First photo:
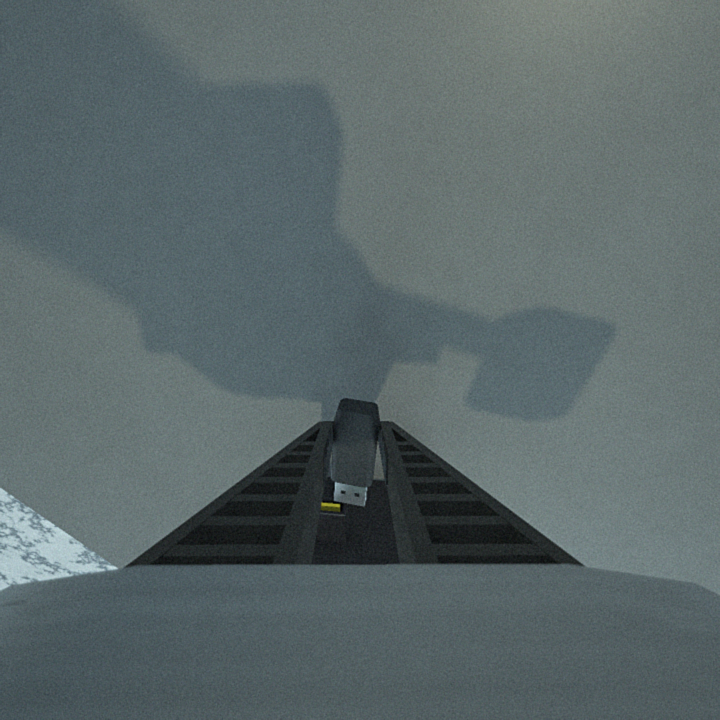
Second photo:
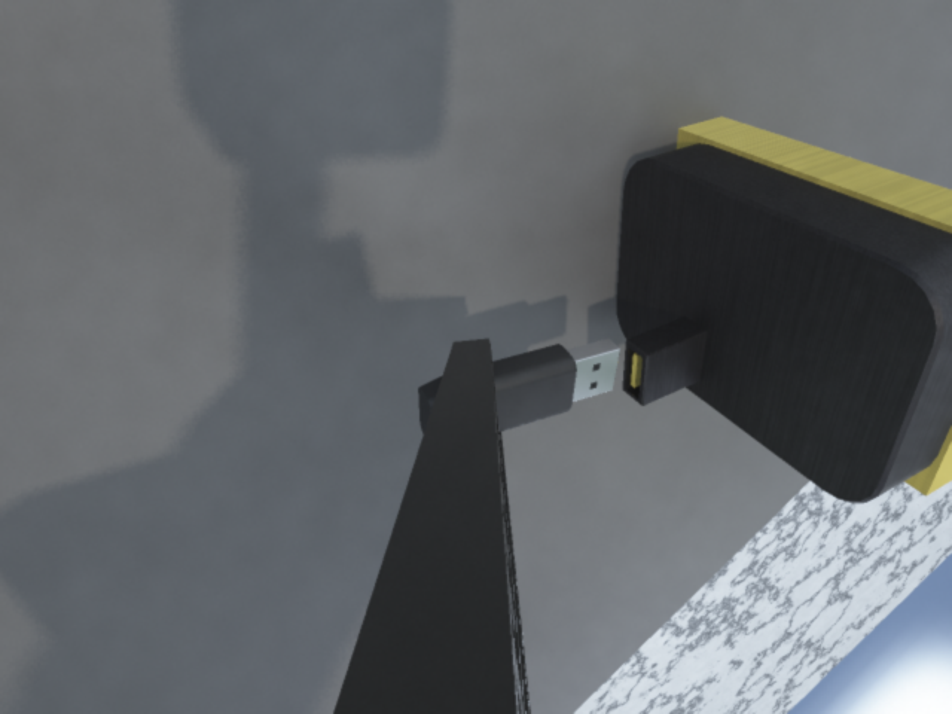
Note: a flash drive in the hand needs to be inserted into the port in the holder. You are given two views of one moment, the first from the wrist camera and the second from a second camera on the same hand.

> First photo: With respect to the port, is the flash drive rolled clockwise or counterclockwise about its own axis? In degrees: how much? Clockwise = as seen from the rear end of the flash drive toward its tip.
4 degrees clockwise

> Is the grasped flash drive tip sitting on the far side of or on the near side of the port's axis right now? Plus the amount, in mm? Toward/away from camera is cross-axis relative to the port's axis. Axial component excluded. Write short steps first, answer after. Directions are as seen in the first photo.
The first photo: tip at [350, 499], port at [327, 505]
The second photo: tip at [611, 364], port at [633, 373]
Let g be the gap along the axis, d the offset away from the first photo's camera, and s the offset to the right in the first photo
s ≈ 9.0 mm
In the first photo it looks 1.3 mm out along the axis: 0.6 g + 0.8 d - 0.03 s = 1.3
In the second photo it looks 3.6 mm out along the axis: 0.85 g + 0.43 d - 0.31 s = 3.6
Solving: g = 10.5 mm, d = -5.9 mm
Answer: 5.9 mm to the near side

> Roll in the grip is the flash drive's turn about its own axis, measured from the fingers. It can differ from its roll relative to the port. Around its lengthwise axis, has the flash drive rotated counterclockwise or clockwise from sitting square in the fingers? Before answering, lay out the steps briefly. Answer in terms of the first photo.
Across its tip, its midline runs from [335, 496] to [365, 502]
Square in the fingers, that would run from [334, 499] to [365, 500]
So it's rolled about 11° clockwise
Answer: clockwise

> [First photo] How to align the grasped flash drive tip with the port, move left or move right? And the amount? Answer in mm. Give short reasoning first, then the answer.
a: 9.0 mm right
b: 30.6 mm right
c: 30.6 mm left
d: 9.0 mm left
Tip at [350, 499], port at [327, 505]
Gap along the axis ≈ 10.6 mm
Pushed straight in, it lands at [350, 516]
Its miss has a component of 22.3 px right
Scale that way ≈ 2.47 px/mm
Offset = 22.3 / 2.47 = 9.0 mm
Answer: d

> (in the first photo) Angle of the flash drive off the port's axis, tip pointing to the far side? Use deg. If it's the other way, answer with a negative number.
-4

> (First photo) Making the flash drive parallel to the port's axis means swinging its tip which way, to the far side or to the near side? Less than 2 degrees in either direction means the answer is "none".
far side

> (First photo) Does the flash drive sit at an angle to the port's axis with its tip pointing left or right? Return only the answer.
left

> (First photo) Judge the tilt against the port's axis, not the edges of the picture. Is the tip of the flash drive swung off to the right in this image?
No.
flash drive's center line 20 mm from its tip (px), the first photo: [353, 461]
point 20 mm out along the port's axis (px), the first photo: [325, 472]
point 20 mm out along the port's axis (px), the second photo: [565, 402]
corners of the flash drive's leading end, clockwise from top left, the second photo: [609, 337], [620, 348], [613, 390], [602, 378]
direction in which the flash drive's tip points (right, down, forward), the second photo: [0.92, -0.24, 0.32]
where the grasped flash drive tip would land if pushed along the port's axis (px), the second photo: [648, 349]
